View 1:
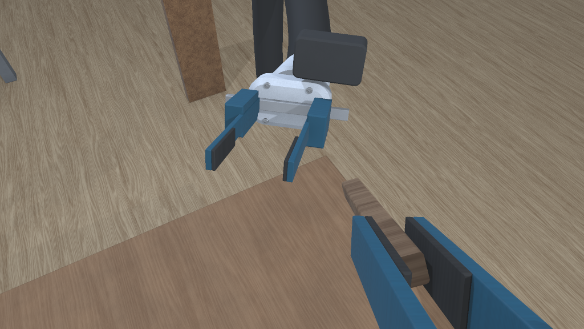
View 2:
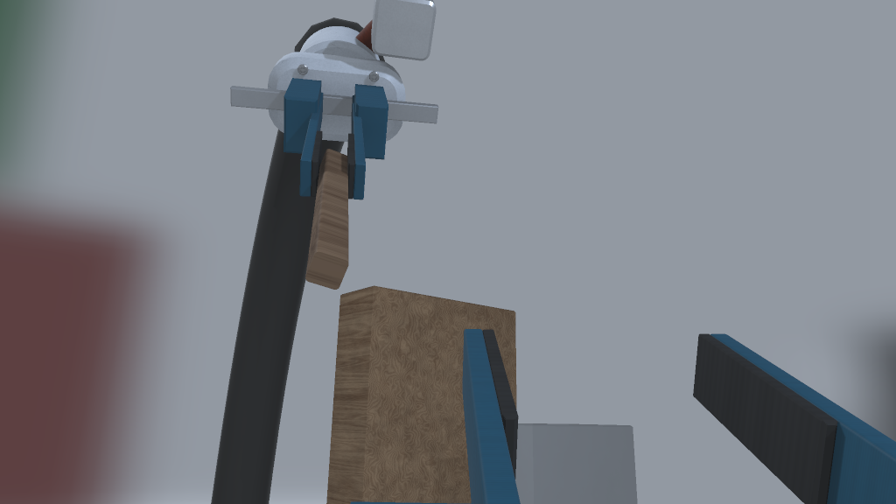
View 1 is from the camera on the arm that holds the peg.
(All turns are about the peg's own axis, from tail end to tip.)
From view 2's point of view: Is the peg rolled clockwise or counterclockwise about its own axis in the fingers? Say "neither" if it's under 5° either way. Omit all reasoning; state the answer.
Clockwise
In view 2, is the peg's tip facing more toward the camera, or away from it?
Toward
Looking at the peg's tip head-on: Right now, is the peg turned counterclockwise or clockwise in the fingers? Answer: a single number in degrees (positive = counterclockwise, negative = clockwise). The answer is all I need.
-17
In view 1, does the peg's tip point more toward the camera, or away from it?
Away
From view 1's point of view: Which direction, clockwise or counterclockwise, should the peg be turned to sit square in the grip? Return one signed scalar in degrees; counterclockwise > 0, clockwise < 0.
-17
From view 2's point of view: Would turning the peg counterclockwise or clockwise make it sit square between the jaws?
Counterclockwise
